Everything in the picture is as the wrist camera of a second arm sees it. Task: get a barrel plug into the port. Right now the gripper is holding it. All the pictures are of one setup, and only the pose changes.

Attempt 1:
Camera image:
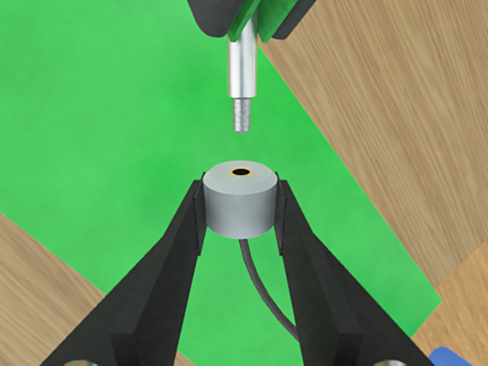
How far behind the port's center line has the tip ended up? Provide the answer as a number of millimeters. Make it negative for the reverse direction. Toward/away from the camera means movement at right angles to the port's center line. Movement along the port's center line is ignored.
2.4

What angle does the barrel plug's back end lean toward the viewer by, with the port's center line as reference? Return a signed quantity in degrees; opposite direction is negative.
0

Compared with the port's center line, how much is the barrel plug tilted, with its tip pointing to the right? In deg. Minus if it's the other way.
0
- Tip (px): (241, 131)
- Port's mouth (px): (241, 172)
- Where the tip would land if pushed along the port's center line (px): (241, 169)

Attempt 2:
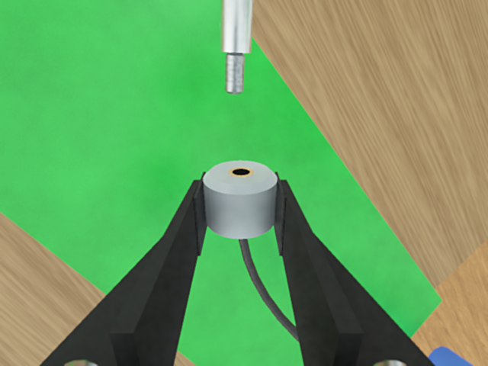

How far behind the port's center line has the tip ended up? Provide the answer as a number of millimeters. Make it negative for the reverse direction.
2.4

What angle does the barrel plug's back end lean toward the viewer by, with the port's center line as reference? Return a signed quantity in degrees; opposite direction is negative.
1

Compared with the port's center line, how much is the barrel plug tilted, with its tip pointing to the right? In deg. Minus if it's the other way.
-3
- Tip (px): (233, 93)
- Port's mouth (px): (241, 172)
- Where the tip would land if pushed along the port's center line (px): (234, 169)
